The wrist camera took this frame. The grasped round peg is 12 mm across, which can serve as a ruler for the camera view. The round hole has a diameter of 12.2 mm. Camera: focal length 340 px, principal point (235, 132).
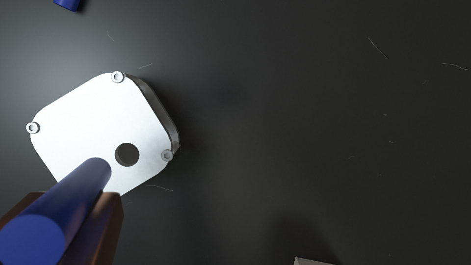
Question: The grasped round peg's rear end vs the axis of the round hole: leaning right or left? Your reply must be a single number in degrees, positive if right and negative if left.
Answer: 9

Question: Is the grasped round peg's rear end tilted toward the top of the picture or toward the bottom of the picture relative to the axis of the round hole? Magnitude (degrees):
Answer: 1 degree up

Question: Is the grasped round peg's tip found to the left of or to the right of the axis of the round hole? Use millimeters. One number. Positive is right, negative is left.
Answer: -3.1

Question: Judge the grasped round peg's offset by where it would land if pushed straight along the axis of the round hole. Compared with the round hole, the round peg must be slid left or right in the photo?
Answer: Right

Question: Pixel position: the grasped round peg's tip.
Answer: (95, 172)

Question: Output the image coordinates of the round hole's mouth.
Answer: (127, 154)

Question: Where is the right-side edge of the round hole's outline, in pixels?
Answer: (139, 154)

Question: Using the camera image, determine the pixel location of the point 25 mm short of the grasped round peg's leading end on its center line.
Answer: (81, 188)

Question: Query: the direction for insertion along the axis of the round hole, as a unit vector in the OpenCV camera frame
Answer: [-0.06, -0.11, 0.99]

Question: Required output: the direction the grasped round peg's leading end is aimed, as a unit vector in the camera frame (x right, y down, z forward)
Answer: [-0.22, -0.09, 0.97]

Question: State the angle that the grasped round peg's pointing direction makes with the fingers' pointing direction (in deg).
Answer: 25

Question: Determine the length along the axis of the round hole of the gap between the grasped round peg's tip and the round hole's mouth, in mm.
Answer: 35.6

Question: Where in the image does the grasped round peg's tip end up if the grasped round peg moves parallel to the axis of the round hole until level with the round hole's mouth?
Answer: (120, 156)

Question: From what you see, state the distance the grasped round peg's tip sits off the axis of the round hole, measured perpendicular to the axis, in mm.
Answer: 3.2
